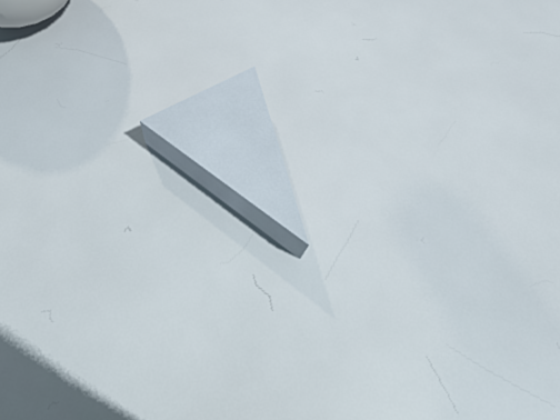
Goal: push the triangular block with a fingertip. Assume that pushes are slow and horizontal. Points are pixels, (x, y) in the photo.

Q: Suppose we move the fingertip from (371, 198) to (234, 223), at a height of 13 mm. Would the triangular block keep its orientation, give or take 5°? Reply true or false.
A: false
